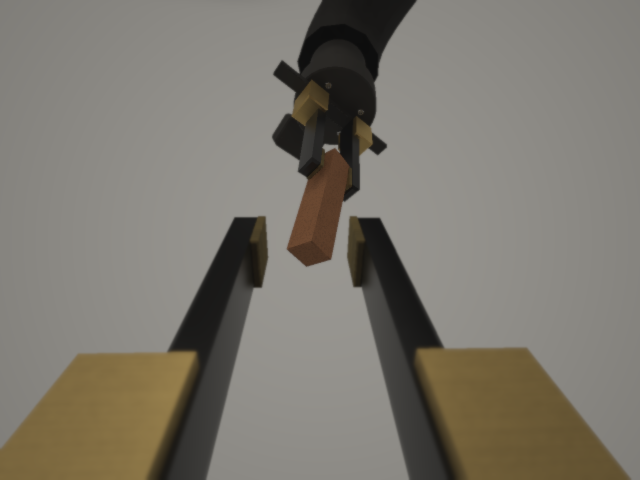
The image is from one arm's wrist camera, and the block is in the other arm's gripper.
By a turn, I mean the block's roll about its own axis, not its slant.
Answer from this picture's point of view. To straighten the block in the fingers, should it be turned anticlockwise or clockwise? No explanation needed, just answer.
anticlockwise
